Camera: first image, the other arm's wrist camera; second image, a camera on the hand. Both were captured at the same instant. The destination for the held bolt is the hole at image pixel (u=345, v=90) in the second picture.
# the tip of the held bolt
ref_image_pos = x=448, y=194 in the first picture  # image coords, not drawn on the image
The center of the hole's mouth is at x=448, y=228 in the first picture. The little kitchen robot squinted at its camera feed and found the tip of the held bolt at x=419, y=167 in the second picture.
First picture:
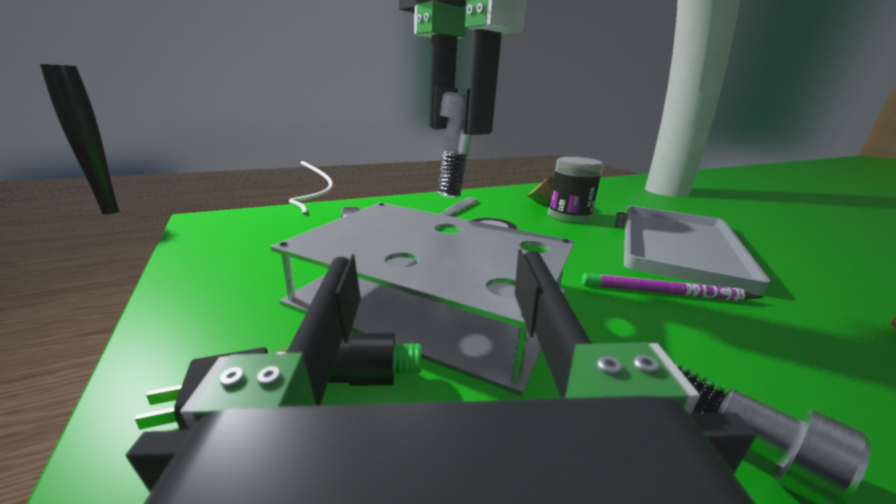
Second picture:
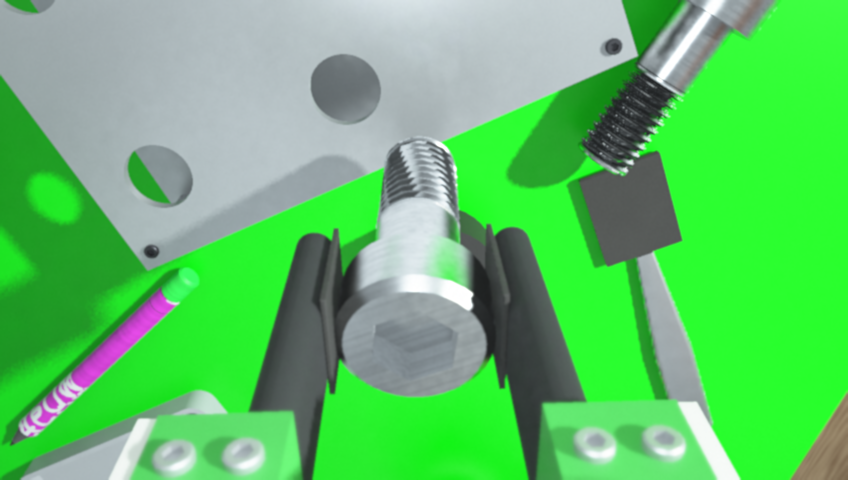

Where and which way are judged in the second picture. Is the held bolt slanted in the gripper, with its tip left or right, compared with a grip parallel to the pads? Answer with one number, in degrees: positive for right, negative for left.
2
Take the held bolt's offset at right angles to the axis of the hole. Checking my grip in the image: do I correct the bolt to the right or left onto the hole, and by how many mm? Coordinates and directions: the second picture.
Left, 22.5 mm
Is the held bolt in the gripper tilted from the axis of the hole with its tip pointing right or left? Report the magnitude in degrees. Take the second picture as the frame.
Right, 1°
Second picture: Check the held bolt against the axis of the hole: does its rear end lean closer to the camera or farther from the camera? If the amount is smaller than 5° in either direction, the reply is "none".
Farther
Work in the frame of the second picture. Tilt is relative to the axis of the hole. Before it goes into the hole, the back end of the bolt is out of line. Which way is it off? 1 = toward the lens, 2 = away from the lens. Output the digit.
2
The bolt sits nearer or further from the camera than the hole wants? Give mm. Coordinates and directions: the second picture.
Further, 14.2 mm.
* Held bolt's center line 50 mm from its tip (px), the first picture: x=460, y=126
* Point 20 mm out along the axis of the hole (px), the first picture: x=450, y=201
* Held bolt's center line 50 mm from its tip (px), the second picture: x=416, y=280
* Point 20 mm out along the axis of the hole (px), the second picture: x=339, y=111
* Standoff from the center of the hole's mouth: 18.2 mm
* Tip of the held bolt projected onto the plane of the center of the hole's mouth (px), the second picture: x=418, y=144
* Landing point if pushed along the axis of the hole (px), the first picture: x=447, y=216
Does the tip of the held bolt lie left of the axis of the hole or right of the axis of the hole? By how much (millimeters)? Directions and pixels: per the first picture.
Left, 1.1 mm
